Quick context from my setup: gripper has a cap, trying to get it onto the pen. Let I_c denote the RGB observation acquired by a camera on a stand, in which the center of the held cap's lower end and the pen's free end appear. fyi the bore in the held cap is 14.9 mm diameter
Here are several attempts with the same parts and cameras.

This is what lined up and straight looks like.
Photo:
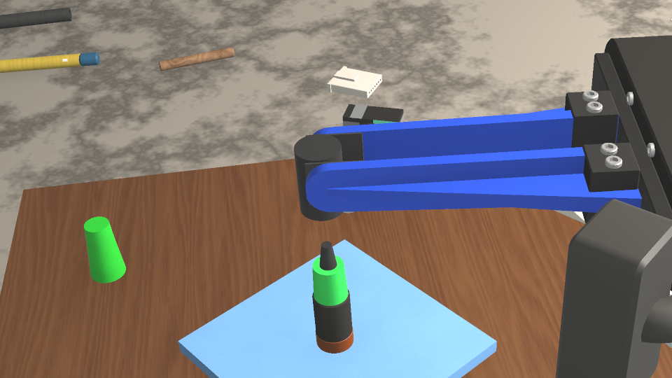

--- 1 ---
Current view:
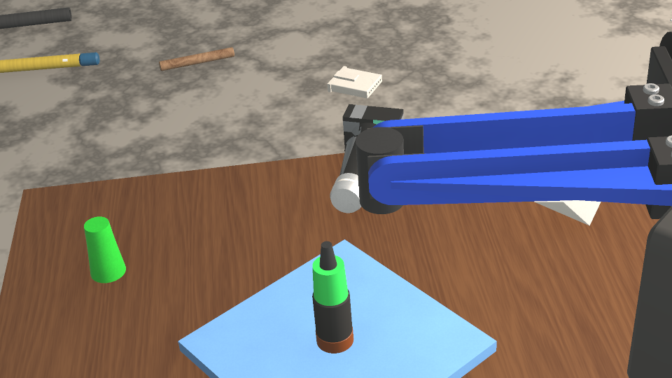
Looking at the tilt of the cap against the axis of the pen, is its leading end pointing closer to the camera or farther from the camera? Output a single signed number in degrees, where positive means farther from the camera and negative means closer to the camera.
0
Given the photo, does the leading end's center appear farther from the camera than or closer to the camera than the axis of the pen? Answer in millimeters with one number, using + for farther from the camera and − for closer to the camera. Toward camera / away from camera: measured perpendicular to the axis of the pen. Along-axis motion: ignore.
0.2
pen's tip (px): (326, 244)
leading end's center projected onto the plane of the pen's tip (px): (384, 240)

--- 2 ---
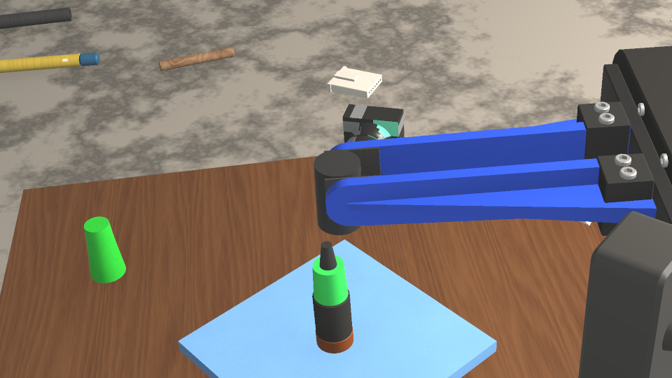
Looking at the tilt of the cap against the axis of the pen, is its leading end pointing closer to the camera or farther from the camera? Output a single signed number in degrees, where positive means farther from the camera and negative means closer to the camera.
0
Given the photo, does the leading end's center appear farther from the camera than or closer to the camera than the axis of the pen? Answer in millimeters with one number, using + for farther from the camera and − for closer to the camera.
1.8
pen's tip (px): (326, 244)
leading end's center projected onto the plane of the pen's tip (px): (341, 240)

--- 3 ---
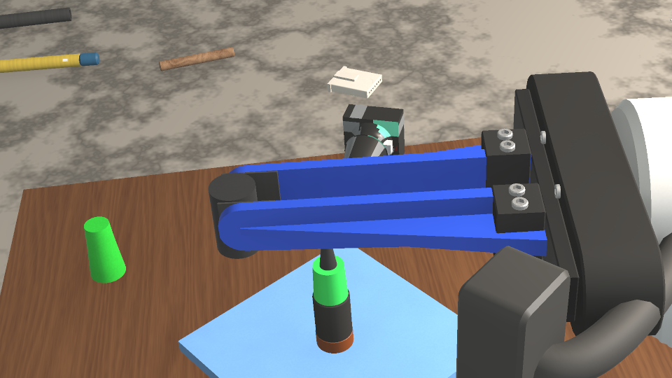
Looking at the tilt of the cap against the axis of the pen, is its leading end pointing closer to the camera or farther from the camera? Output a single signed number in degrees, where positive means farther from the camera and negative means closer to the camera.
0
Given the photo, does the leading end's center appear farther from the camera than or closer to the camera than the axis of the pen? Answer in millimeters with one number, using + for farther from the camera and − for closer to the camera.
-2.4
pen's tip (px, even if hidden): (326, 244)
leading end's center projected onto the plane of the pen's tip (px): (242, 259)

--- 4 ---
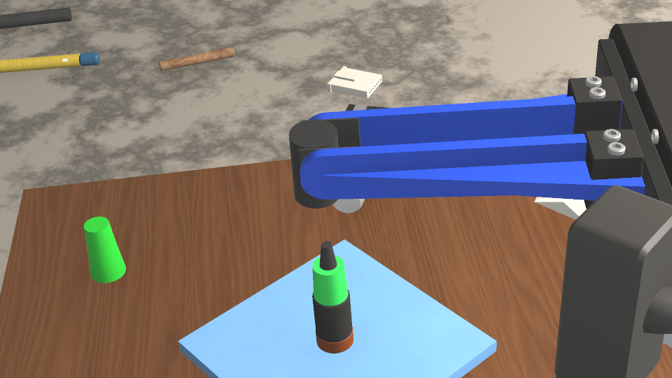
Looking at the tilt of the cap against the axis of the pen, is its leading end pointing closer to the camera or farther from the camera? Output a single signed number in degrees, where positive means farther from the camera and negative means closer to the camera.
2
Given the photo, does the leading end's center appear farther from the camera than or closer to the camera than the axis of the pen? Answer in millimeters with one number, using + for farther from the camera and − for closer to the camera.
-4.2
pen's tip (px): (326, 244)
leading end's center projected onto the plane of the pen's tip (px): (322, 251)

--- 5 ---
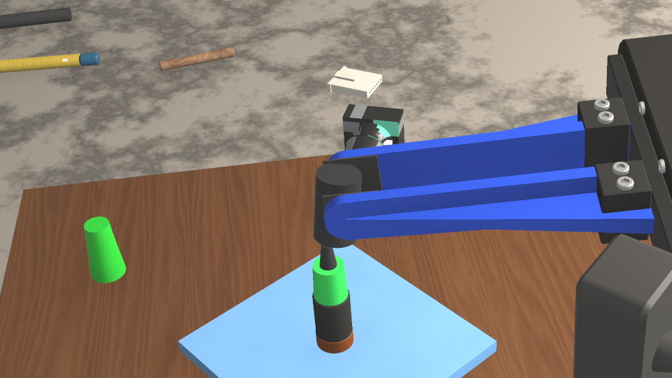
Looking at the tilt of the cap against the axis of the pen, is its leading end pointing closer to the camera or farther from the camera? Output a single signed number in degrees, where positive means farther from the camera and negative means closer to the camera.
-6
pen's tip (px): (326, 244)
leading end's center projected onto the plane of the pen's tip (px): (336, 244)

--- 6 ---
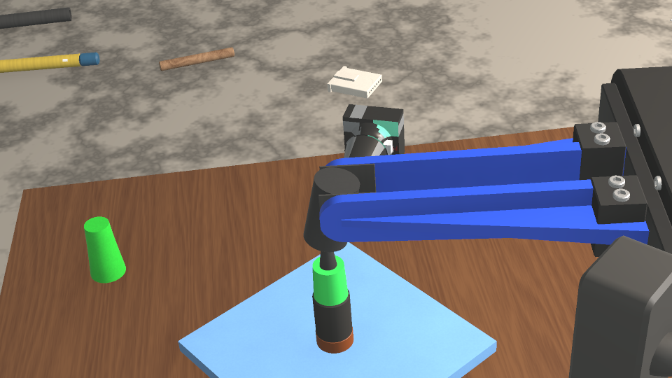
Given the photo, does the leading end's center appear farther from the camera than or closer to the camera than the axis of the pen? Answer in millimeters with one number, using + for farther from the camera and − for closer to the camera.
-0.2
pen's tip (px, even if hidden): (326, 244)
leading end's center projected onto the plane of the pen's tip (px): (326, 244)

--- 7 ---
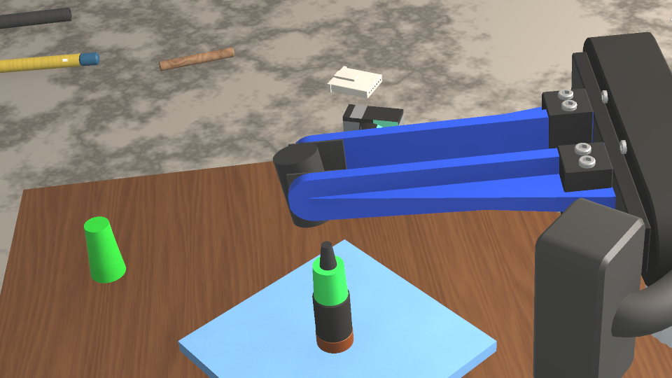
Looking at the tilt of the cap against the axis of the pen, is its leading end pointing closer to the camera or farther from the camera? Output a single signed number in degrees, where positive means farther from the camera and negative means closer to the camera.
-10
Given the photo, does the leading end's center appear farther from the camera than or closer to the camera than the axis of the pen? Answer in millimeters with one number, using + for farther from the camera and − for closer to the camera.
4.0
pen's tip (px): (326, 244)
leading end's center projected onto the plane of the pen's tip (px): (316, 239)
